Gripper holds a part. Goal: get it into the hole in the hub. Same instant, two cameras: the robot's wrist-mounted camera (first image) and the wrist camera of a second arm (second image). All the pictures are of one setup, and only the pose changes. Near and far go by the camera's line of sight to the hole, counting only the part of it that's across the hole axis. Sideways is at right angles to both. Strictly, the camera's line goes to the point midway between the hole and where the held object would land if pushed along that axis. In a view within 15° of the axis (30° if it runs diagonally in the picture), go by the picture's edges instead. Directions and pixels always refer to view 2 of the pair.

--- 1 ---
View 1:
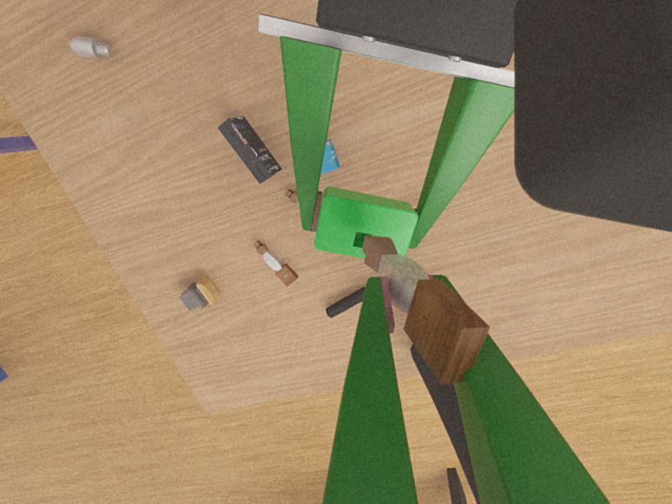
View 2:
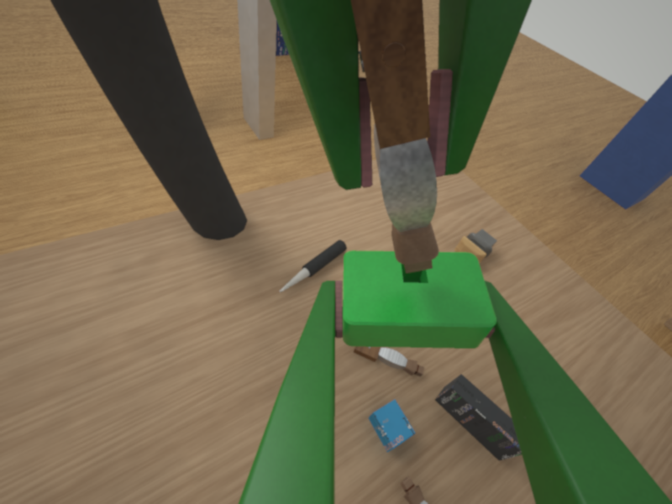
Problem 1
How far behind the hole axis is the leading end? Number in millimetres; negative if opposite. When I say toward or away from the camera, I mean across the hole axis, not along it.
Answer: -5.0

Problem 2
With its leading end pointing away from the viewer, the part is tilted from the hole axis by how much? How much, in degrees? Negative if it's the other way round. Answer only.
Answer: 6

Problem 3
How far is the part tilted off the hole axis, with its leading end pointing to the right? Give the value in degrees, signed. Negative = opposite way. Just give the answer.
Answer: 13

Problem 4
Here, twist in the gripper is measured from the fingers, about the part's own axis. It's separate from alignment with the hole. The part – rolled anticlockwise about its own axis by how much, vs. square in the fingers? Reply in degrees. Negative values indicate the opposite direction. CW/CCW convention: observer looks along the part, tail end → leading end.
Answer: -11
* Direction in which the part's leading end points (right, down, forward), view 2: [0.26, 0.61, 0.75]

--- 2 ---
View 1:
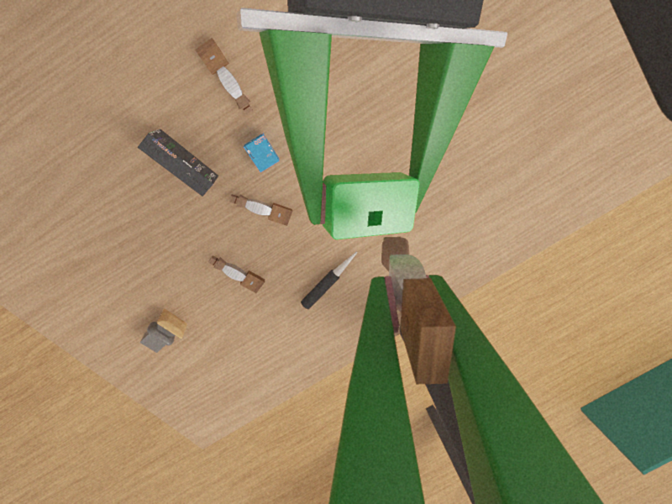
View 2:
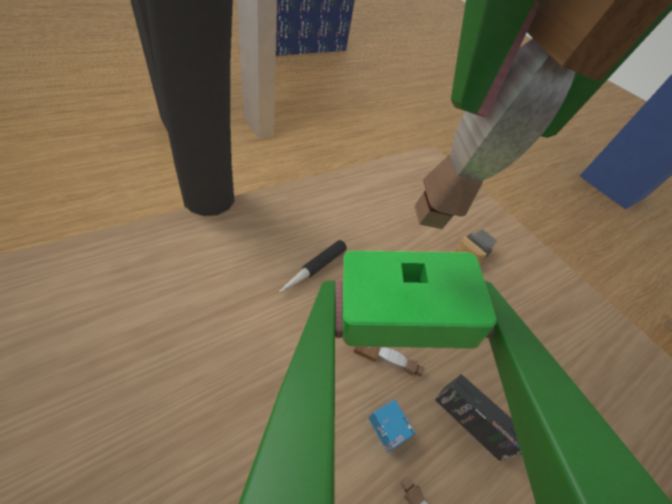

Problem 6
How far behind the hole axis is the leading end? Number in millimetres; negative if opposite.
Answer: 5.1

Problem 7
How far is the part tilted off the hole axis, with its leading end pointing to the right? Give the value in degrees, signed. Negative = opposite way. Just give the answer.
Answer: -18

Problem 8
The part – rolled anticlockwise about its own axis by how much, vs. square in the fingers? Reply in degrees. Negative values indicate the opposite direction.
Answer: 0
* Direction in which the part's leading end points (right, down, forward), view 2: [-0.32, 0.61, 0.73]
